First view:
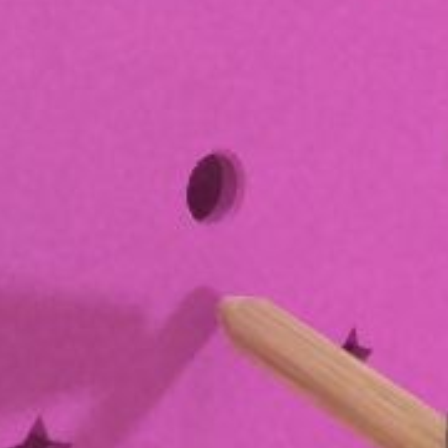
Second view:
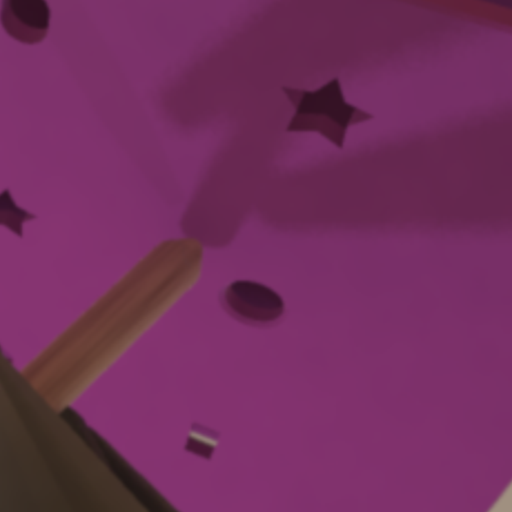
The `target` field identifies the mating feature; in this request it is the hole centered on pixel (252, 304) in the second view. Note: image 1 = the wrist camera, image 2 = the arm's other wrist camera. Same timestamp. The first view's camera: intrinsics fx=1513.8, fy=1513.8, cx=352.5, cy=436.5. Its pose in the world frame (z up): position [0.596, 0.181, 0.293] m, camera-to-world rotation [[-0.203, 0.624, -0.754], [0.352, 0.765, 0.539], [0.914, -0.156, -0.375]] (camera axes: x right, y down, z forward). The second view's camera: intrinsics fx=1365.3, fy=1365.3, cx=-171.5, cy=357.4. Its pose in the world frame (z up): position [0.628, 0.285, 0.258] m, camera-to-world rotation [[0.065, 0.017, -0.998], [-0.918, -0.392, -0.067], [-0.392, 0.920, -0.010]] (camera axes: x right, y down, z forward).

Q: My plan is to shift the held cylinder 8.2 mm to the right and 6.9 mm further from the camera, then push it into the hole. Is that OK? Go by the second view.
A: Not yet. Swing the held cylinder's tail end 14° to the right and 9° further from the camera, pivoting on its tip. Then make that move, and slide it straight in.
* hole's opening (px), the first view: (216, 190)
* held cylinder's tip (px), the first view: (224, 306)
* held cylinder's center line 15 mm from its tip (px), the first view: (343, 387)
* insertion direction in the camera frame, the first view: [-0.77, -0.28, 0.58]
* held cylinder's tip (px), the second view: (193, 247)
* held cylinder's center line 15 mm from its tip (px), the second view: (116, 320)
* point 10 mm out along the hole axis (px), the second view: (222, 372)
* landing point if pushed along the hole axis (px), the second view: (197, 237)
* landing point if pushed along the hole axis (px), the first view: (213, 303)

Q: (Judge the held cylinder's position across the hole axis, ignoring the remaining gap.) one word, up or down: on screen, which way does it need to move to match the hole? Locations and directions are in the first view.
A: up
